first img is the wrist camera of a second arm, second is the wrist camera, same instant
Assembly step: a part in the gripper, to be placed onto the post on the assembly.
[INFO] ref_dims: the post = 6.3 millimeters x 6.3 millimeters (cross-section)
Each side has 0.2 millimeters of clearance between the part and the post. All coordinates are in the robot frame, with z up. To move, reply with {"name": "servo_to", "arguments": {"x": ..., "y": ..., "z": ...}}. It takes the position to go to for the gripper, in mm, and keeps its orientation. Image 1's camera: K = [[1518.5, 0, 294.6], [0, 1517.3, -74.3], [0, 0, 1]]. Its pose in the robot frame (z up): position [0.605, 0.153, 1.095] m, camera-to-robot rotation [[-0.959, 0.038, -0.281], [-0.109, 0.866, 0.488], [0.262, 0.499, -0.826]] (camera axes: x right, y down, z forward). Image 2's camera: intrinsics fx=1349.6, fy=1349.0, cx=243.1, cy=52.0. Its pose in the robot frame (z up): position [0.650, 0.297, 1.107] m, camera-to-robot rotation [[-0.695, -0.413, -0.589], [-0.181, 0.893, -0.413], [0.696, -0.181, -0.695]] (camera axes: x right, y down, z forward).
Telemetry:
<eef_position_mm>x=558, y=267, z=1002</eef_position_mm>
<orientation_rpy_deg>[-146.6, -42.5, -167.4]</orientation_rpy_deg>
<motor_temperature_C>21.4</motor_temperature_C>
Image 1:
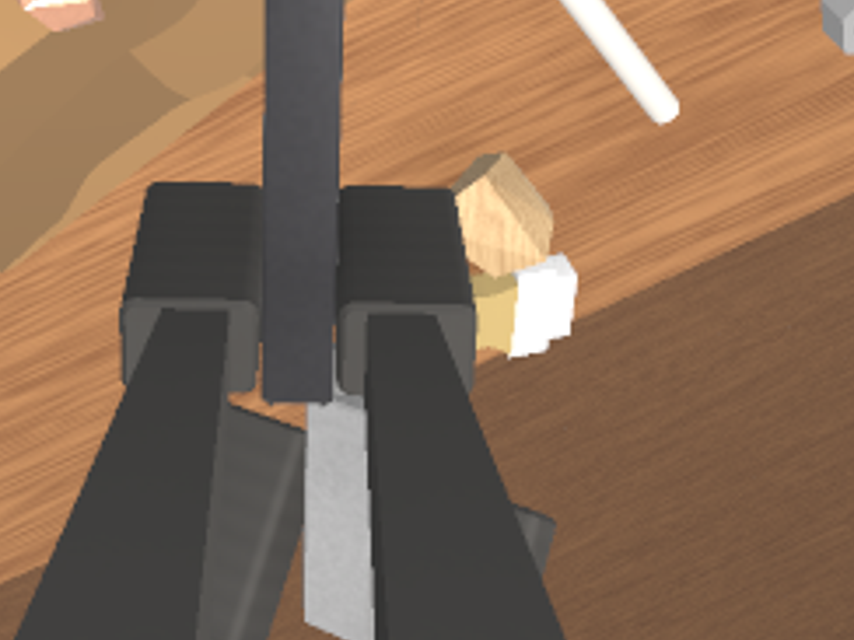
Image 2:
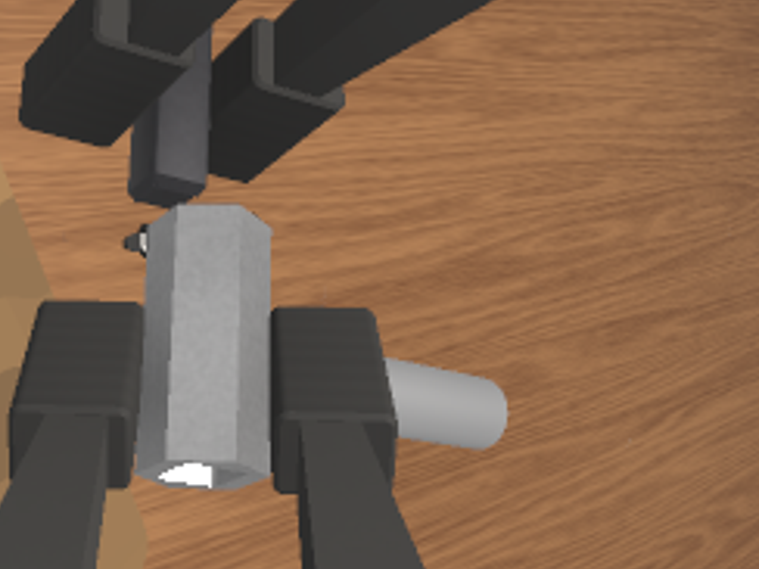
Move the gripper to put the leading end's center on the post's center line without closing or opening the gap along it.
{"name": "servo_to", "arguments": {"x": 565, "y": 267, "z": 1003}}
